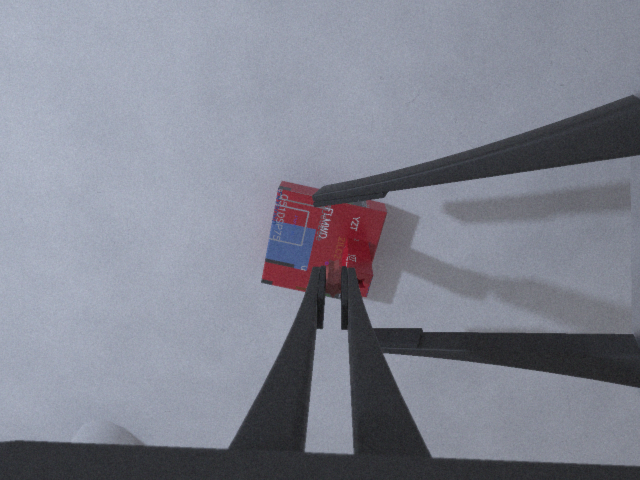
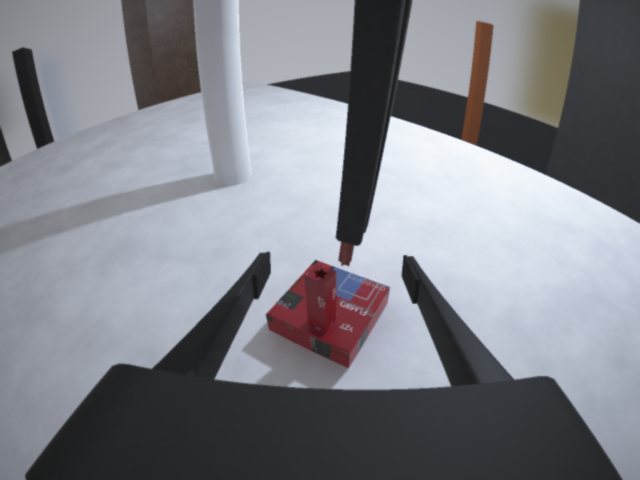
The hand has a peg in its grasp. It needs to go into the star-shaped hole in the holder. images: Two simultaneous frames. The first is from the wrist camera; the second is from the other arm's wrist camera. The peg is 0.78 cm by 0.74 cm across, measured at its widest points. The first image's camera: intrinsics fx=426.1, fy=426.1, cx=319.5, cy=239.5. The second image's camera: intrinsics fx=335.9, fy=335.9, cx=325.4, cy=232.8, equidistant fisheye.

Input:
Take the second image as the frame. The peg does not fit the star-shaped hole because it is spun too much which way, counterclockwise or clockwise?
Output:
counterclockwise
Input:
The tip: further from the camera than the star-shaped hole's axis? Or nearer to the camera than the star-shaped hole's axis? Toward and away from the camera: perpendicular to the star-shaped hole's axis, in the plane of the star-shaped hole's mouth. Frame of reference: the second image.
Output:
further
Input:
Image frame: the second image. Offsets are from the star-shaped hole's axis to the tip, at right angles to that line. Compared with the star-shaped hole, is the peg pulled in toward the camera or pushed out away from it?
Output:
Pushed out
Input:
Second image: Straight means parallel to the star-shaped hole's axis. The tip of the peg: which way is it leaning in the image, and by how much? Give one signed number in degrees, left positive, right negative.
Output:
6°
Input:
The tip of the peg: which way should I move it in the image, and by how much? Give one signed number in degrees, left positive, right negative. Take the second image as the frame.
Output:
-6°
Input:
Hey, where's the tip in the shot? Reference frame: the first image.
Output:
(333, 265)
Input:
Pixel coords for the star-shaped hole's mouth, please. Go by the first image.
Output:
(357, 284)
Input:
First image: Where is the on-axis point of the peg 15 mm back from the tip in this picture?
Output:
(333, 276)
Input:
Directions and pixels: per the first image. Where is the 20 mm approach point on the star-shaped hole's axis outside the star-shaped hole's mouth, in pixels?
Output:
(359, 305)
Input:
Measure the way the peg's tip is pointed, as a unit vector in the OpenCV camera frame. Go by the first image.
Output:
[0.04, -0.29, 0.96]
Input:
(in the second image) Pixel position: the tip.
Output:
(344, 262)
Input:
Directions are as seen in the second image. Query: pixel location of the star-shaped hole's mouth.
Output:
(320, 273)
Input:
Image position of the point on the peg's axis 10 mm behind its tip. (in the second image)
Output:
(347, 249)
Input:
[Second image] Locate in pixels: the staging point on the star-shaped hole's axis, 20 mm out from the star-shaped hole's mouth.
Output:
(319, 245)
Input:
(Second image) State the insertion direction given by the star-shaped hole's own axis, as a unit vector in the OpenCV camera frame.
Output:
[0.01, 0.80, 0.60]
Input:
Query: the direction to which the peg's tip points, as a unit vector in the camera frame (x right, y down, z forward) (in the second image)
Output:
[-0.08, 0.78, 0.62]
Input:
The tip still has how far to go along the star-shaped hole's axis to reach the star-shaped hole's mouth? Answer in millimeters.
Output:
0 mm
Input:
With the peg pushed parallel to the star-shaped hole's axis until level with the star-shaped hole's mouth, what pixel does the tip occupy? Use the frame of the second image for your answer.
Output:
(344, 263)
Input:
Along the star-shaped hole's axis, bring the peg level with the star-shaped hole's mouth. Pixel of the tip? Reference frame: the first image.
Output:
(333, 265)
